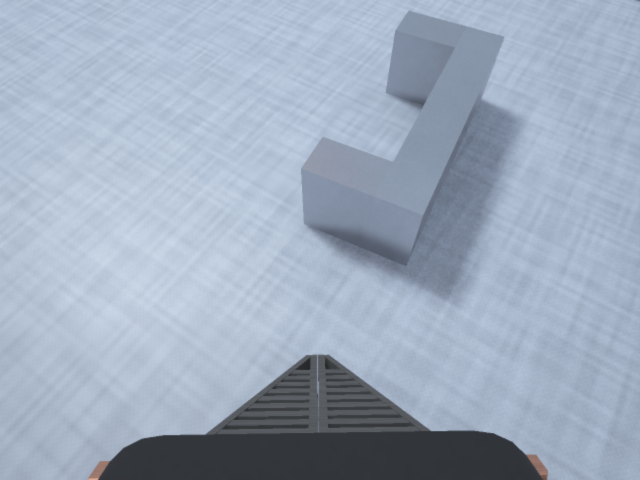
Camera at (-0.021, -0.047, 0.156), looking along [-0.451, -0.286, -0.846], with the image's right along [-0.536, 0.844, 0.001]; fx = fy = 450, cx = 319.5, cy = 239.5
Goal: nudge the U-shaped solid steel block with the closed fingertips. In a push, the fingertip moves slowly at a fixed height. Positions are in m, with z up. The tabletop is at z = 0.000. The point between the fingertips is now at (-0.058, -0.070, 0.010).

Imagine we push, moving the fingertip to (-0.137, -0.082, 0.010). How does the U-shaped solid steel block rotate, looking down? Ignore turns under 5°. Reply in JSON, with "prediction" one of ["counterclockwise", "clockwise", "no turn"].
{"prediction": "no turn"}

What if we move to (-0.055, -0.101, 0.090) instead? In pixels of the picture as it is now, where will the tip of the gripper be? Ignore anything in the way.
(174, 166)

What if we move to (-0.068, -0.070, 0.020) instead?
(334, 330)

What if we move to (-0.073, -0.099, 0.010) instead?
(273, 285)
